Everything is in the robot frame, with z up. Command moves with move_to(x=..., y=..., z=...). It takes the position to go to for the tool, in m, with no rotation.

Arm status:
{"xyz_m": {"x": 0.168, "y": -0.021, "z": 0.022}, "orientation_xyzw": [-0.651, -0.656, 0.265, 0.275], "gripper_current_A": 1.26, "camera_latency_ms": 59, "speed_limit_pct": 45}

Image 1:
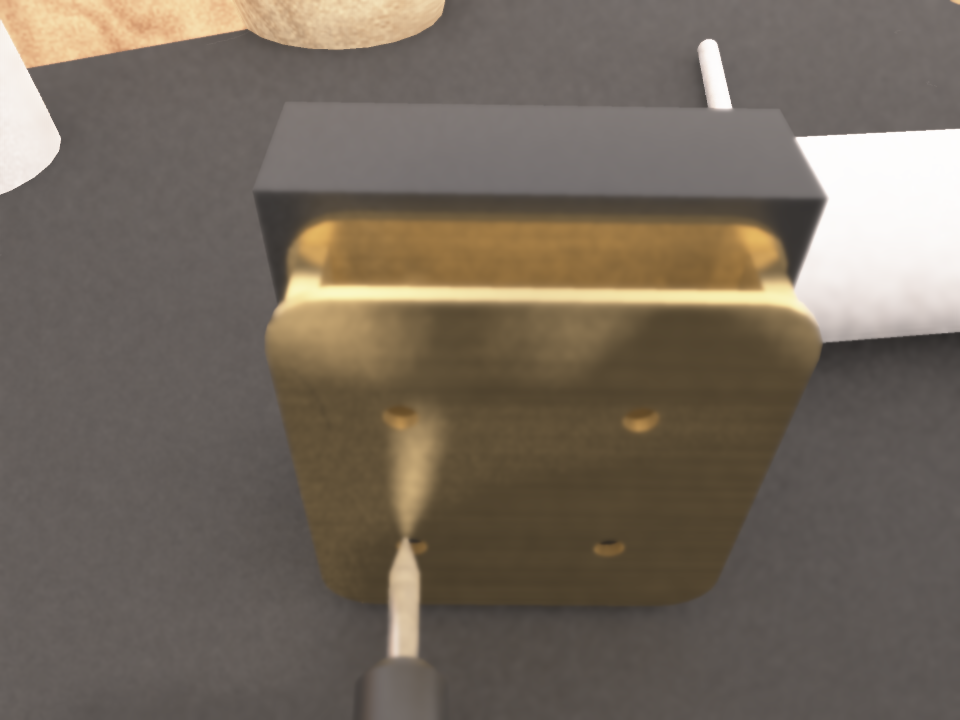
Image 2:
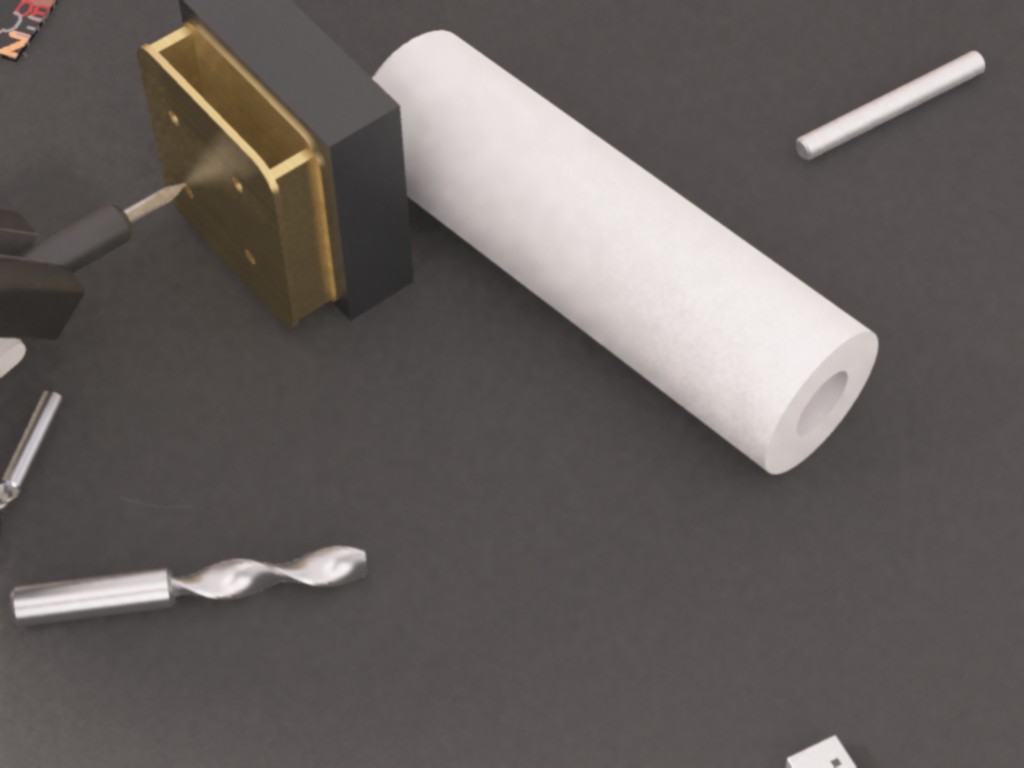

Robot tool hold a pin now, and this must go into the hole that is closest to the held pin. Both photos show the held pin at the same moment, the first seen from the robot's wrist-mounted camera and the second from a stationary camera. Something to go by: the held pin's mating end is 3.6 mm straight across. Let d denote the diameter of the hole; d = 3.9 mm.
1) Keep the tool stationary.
move_to(x=0.168, y=-0.021, z=0.022)
